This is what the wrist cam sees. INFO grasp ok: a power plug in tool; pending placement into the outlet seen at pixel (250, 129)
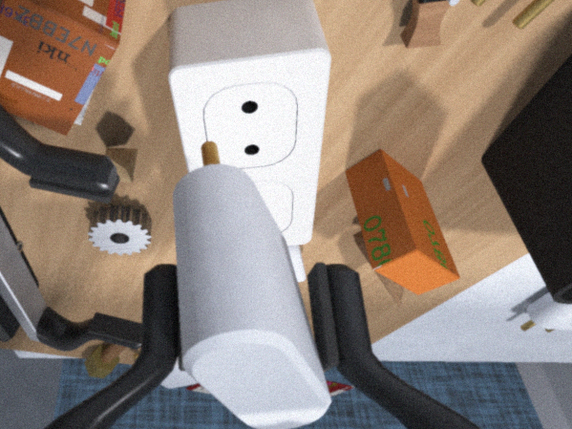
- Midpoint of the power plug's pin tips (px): x=223, y=171
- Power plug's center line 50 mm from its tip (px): x=254, y=337
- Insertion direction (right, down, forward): [0.00, -0.79, 0.61]
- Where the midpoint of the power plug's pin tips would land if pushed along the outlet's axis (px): x=218, y=97
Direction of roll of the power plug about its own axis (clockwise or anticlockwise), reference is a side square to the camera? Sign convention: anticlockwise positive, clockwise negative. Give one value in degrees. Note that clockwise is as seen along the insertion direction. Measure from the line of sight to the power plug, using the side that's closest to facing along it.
16
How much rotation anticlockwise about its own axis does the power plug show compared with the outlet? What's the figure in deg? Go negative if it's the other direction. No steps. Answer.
18
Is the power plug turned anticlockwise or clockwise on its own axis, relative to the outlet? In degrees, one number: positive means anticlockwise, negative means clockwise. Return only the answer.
18
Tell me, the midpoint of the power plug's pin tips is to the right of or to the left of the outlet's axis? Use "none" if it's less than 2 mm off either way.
Left
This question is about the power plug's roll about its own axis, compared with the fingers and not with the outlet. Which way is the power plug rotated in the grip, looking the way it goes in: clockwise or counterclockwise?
counterclockwise
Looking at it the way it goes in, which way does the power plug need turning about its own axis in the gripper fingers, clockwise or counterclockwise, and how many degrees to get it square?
27° clockwise
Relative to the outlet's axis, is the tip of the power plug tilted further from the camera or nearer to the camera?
Further
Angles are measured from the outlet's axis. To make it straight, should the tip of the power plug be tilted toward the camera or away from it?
The tip should be tilted 7° toward the camera.
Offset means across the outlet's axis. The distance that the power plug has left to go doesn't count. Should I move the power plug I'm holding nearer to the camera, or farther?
I should move it farther.
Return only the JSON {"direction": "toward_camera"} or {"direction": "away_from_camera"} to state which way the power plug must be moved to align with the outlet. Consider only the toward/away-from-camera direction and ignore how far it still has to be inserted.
{"direction": "away_from_camera"}
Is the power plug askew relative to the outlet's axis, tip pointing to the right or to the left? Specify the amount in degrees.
Left, 5°
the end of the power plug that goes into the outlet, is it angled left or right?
left
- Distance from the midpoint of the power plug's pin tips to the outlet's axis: 17 mm
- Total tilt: 8°
